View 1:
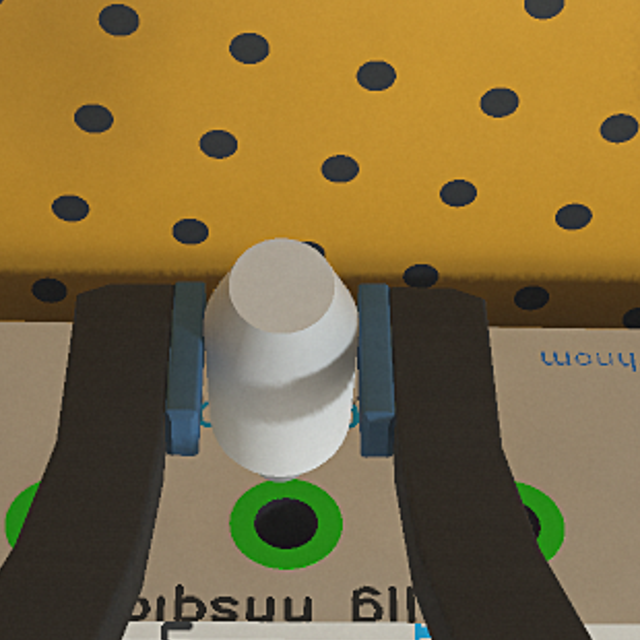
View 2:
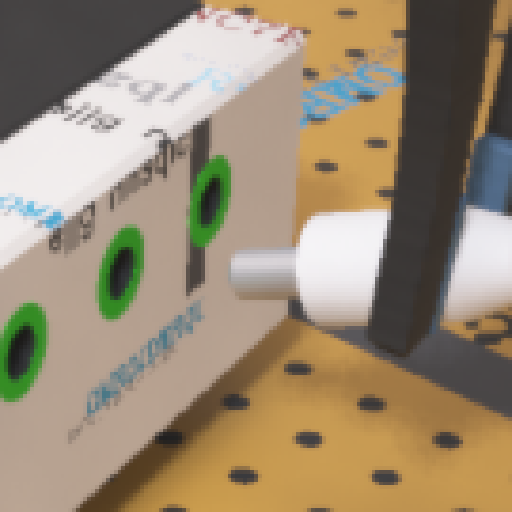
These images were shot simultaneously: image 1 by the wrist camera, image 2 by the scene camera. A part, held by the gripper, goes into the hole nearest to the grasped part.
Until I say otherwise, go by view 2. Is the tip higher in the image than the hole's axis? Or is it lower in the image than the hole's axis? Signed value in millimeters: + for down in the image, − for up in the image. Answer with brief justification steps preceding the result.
Tip at [236, 275], hole at [120, 272]
Gap along the axis ≈ 14.4 mm
Pushed straight in, it lands at [124, 243]
Its miss has a component of 29.6 px up in the image
Scale that way ≈ 9.03 px/mm
Offset = 29.6 / 9.03 = 3.3 mm
Final answer: -3.3

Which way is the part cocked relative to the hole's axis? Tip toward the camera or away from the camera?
away

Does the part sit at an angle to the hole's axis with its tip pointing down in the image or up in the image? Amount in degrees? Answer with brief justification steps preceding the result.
Tip at [236, 275]
30 mm back along its center line: [483, 263]
If it were straight, that would be at [486, 347]
The difference has a component of 78.6 px up in the image
At about 9.76 px/mm, that's 78.6 / 9.76 = 8.1 mm
Its tail end leans asin(8.1 / 30) = 16° that way, so its tip points down in the image
Final answer: down, 16°
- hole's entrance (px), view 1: [286, 523]
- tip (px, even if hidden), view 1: [279, 456]
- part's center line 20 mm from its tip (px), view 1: [280, 367]
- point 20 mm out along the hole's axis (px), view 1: [288, 386]
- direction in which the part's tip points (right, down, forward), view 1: [-0.03, 0.45, 0.89]
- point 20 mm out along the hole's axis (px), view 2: [277, 318]
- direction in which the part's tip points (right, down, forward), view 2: [-0.86, -0.08, 0.51]
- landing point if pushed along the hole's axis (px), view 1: [278, 551]

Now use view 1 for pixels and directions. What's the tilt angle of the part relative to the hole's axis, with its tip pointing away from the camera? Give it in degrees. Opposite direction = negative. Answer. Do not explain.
18

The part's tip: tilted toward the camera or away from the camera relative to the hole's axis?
away
